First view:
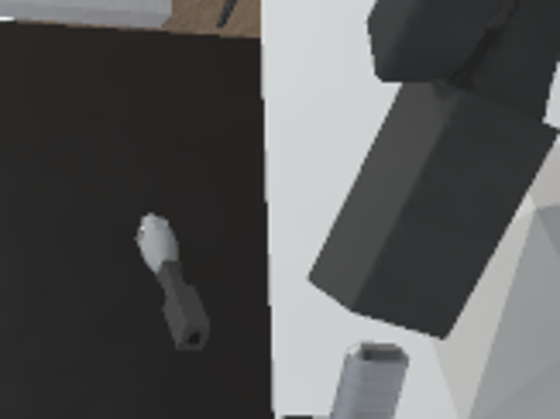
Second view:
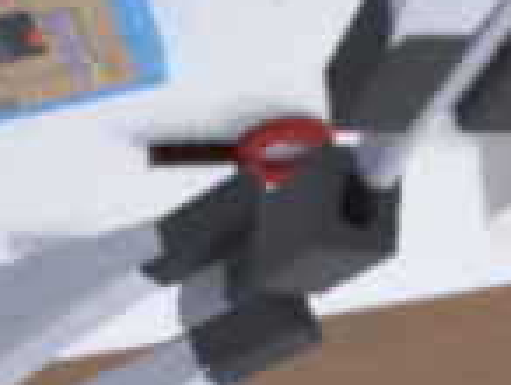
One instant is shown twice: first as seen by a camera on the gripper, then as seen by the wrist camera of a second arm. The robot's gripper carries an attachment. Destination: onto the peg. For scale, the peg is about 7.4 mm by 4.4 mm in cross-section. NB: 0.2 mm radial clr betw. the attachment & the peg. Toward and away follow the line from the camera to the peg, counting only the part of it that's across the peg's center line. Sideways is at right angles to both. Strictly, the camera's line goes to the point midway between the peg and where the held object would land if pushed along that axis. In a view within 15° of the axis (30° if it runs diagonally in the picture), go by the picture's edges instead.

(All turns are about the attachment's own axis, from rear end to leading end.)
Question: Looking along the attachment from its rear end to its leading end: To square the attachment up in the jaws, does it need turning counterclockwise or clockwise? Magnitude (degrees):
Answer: clockwise, 15°
